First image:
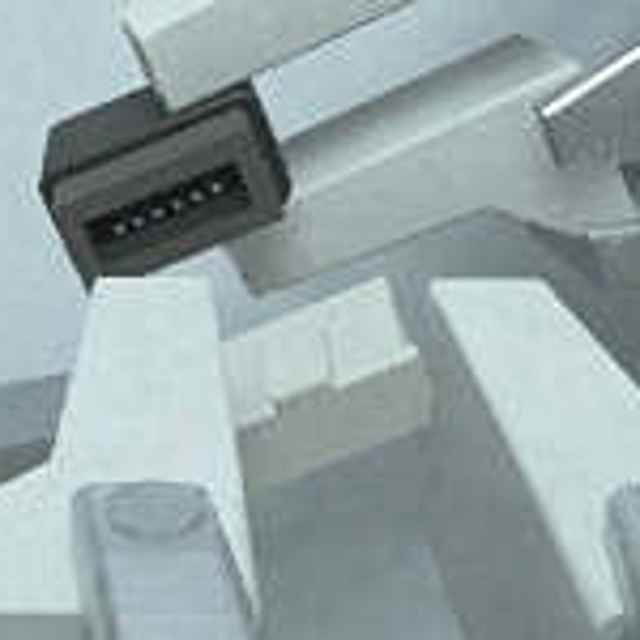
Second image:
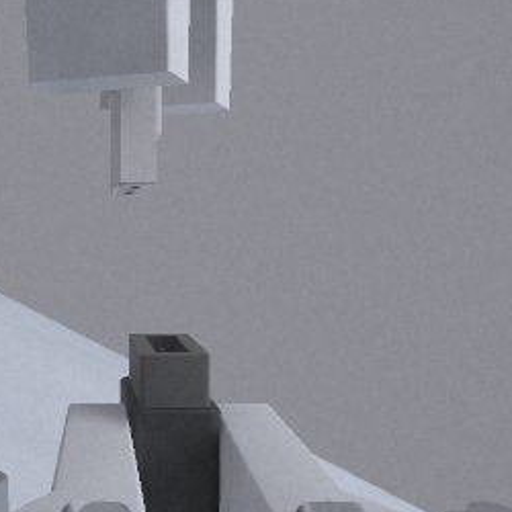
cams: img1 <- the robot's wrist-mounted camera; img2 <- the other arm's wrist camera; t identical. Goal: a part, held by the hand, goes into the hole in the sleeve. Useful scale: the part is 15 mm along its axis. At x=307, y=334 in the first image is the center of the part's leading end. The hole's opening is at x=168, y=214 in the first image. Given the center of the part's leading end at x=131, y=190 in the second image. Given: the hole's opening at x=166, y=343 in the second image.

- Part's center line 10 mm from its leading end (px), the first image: x=315, y=394
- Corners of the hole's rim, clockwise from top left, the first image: x=81, y=223, x=234, y=159, x=254, y=205, x=102, y=268
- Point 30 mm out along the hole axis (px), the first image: x=180, y=352
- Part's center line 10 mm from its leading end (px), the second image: x=131, y=116
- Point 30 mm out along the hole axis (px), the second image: x=167, y=140
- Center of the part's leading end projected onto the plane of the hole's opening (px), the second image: x=131, y=353
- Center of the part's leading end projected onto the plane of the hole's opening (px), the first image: x=278, y=234
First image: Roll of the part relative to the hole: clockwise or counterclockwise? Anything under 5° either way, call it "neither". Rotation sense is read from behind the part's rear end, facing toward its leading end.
neither
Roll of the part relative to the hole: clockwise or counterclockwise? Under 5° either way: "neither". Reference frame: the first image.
neither
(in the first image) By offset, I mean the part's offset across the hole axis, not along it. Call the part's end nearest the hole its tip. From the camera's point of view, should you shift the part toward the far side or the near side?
The near side
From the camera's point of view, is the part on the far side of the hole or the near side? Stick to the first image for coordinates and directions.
The far side
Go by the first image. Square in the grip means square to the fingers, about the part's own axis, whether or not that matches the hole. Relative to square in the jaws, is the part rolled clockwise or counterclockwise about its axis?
Counterclockwise
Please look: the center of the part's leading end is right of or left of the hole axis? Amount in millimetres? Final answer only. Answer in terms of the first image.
10 mm right
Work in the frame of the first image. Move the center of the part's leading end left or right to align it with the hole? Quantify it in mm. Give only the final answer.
10 mm left
